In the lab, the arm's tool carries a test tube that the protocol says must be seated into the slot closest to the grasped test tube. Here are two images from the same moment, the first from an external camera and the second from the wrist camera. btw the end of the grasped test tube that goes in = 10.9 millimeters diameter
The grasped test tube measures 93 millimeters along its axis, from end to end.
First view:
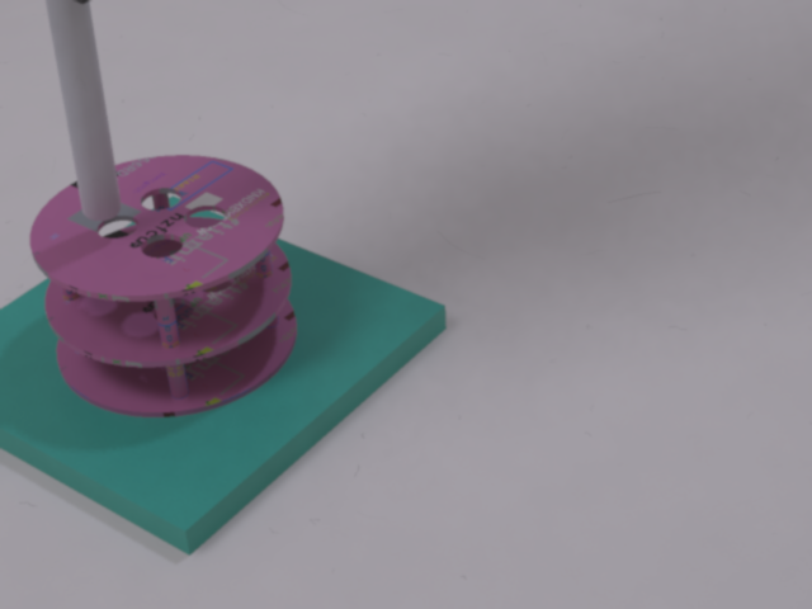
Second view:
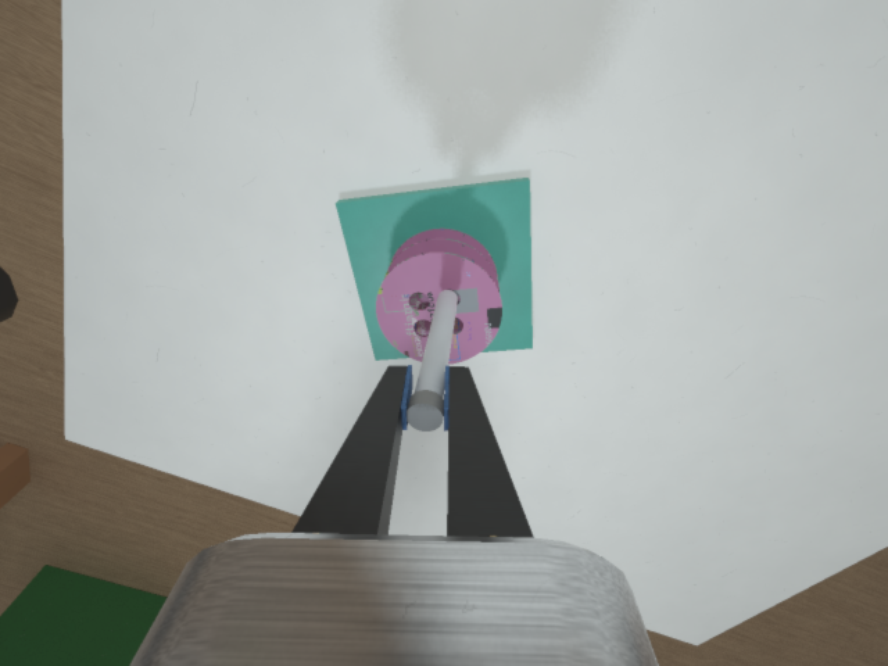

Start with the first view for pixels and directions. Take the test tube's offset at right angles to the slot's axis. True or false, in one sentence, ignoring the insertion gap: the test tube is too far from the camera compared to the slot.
False, it is not too far from the camera.
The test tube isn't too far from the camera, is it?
No, it isn't.
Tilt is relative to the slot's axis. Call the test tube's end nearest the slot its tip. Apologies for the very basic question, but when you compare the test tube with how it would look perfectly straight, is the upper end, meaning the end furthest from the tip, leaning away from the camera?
No
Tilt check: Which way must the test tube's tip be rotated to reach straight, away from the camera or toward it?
The tip must be rotated 2° toward the camera.
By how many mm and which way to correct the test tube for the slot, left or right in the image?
3.4 mm right
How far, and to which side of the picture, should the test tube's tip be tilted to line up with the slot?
2° to the right
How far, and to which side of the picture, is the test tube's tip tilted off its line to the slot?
2° to the left
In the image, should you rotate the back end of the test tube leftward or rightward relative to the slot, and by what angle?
Leftward, 2°
